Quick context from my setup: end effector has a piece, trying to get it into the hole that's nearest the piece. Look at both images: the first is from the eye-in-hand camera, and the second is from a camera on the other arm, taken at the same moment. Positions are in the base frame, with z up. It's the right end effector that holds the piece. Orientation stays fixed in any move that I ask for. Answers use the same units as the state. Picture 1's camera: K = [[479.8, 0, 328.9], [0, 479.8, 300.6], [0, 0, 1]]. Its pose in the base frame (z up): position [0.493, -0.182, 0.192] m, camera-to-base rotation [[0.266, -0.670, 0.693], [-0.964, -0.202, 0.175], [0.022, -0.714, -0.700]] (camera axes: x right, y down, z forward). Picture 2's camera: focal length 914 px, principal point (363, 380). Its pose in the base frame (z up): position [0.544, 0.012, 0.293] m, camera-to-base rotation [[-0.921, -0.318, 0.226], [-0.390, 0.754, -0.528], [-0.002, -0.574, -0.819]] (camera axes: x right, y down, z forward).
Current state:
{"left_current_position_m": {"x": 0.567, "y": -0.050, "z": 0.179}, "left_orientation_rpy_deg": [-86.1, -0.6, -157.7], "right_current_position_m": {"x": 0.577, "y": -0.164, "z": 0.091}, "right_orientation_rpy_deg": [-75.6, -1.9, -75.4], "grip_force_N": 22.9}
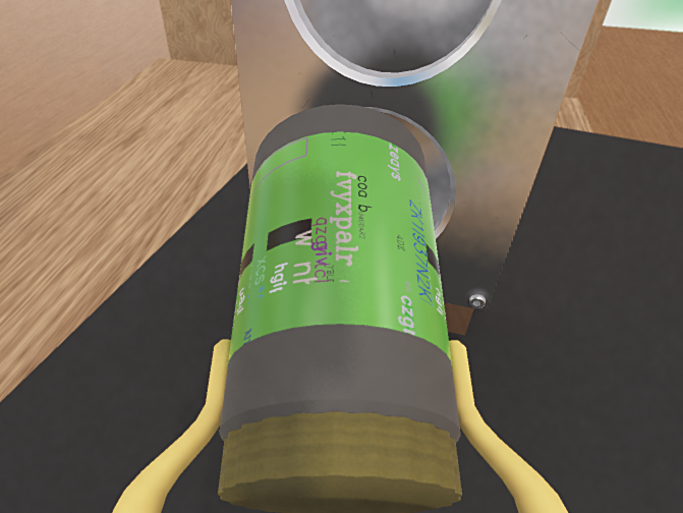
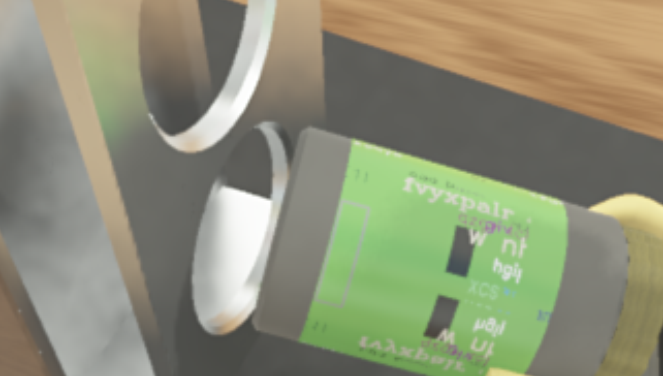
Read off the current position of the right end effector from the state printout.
{"x": 0.577, "y": -0.164, "z": 0.091}
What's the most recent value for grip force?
22.9 N
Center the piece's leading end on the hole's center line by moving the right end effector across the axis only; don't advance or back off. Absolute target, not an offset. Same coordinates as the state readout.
{"x": 0.577, "y": -0.172, "z": 0.076}
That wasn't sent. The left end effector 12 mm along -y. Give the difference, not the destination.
{"x": 0.000, "y": -0.012, "z": 0.000}
